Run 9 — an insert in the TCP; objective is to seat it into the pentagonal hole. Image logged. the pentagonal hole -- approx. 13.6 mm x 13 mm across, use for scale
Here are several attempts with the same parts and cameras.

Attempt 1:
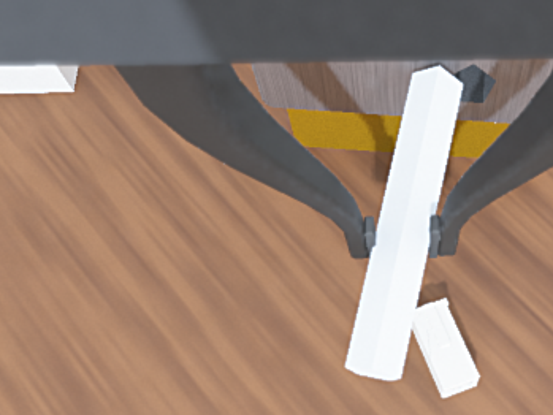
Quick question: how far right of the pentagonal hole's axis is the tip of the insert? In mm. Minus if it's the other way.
-9.2

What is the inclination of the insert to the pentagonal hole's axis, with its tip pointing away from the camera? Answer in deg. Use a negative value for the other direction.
-10

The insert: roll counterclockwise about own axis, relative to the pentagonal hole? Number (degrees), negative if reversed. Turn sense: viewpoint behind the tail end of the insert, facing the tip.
-3

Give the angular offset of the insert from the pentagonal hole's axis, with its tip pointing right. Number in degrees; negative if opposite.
9

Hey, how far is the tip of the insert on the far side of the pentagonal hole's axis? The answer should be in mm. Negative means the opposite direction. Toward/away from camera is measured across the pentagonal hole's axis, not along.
-5.2
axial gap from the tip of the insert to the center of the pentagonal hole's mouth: 5.5 mm

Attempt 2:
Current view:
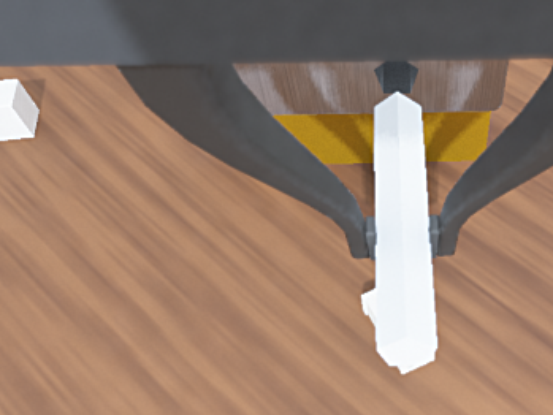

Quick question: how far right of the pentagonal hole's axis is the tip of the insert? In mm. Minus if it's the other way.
0.0

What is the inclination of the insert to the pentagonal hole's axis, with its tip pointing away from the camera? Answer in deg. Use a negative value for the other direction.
0

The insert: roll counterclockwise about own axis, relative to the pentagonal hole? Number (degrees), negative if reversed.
0

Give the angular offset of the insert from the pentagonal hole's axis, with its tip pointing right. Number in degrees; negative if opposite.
0

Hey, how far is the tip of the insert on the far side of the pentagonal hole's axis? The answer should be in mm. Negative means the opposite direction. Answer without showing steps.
0.0
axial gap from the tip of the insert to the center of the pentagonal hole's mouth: 16.7 mm

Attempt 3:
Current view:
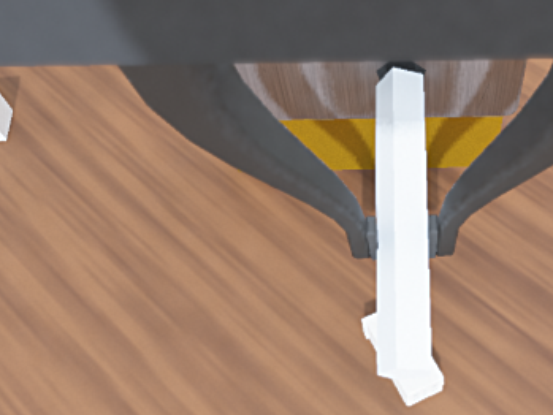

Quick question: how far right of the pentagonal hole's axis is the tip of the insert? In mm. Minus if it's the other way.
0.1

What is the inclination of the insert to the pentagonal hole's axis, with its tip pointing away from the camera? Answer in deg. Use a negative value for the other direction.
-14

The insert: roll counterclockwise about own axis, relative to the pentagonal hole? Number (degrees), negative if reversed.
19

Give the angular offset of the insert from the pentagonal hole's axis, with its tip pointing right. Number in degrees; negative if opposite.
1

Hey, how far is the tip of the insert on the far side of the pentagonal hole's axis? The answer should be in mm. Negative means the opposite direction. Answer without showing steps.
0.0
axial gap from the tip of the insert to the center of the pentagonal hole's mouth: 3.1 mm

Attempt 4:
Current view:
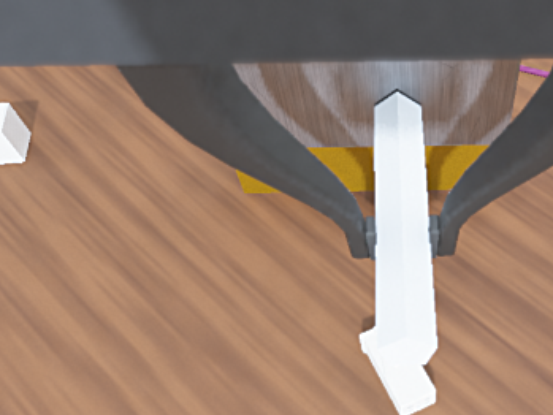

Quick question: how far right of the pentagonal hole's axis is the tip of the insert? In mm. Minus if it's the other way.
0.1

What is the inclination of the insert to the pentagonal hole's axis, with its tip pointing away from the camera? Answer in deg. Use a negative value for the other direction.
0

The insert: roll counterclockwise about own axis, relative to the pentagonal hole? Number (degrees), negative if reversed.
0

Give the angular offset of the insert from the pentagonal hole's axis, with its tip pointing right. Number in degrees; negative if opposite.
0

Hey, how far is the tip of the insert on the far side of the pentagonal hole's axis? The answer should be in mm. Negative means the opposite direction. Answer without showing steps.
0.0
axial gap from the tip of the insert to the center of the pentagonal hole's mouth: 1.1 mm
